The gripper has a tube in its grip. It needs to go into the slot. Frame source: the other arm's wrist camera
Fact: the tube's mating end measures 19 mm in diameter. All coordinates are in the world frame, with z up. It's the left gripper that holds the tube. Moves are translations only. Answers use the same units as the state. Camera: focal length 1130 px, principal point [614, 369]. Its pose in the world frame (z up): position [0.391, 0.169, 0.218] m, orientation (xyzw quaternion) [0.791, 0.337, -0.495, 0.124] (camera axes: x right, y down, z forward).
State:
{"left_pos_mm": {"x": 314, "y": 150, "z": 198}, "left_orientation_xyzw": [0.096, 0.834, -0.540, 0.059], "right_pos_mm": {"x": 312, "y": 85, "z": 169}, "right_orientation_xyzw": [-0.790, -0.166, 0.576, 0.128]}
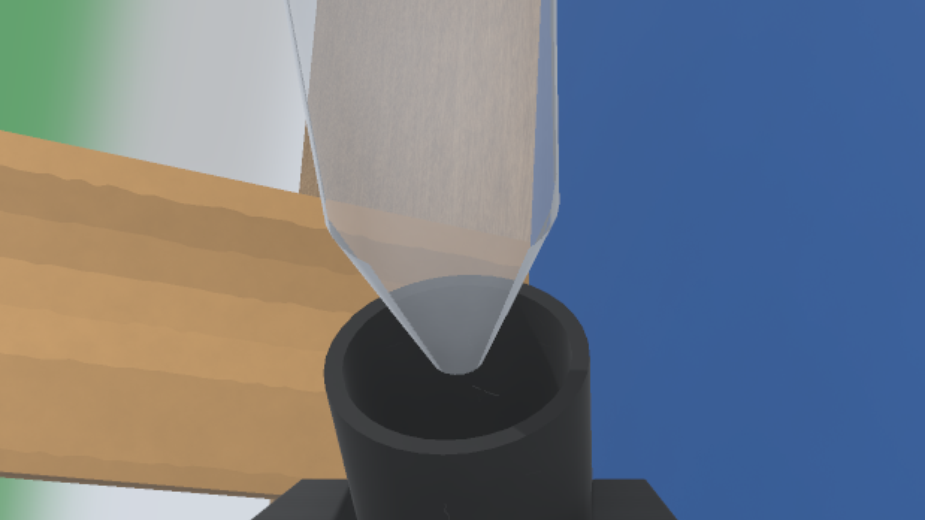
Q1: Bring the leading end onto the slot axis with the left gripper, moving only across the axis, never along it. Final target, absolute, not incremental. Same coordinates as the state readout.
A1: {"x": 311, "y": 150, "z": 198}
